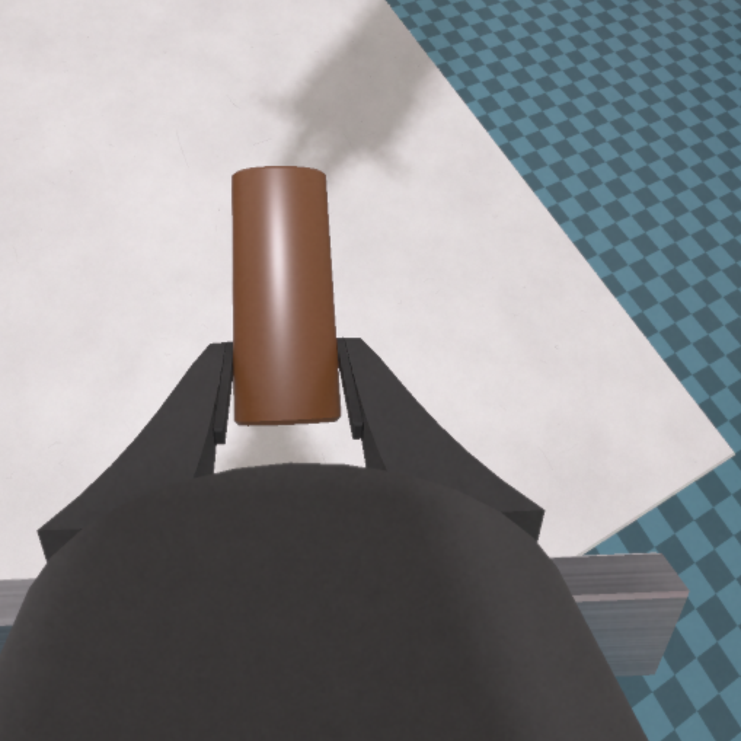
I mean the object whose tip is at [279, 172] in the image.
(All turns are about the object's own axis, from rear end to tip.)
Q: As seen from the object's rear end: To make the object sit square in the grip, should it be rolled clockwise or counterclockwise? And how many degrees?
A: counterclockwise, 5 degrees
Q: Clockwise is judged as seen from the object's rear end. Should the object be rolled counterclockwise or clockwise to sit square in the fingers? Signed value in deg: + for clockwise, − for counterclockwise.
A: -5
